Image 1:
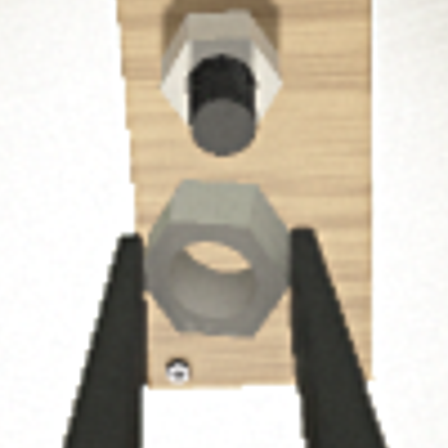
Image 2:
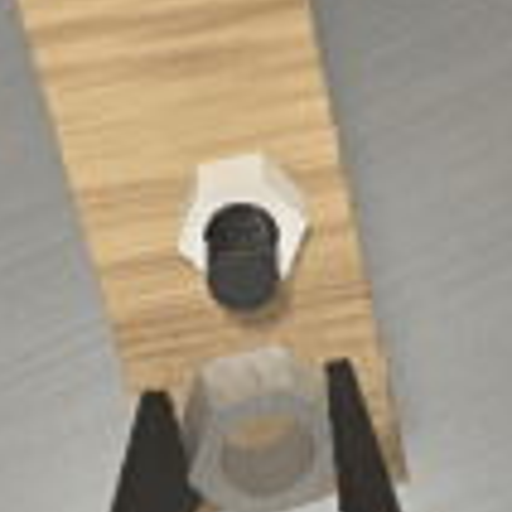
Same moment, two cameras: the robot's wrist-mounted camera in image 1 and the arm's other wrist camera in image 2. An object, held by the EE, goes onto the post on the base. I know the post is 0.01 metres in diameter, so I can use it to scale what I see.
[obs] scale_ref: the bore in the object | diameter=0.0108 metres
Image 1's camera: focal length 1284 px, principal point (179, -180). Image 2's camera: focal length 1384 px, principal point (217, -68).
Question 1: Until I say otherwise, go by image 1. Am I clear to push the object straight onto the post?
No. Swing the object's rear end 10.4 deg right, pivoting on its leading end. Move the object 1 mm right and 1 mm farther from the camera. Then guide it straight on.
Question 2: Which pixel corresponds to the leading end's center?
(222, 234)
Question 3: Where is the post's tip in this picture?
(223, 128)
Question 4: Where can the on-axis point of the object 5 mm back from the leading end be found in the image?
(216, 261)
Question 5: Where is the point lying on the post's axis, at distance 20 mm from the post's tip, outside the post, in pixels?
(227, 216)
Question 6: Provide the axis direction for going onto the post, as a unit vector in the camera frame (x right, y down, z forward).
[0.00, -0.34, 0.94]
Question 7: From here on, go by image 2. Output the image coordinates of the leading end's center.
(252, 408)
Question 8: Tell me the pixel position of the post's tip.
(242, 282)
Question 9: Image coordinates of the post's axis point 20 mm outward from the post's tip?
(244, 379)
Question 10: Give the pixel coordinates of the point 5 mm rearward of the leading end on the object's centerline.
(261, 435)
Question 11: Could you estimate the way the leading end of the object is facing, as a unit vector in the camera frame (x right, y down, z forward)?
[-0.17, -0.30, 0.94]
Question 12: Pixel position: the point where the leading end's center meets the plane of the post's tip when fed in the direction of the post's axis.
(249, 286)
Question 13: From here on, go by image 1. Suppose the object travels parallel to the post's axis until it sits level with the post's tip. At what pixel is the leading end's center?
(218, 124)
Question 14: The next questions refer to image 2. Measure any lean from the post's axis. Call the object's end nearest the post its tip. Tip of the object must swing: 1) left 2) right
2
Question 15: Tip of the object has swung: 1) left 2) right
1
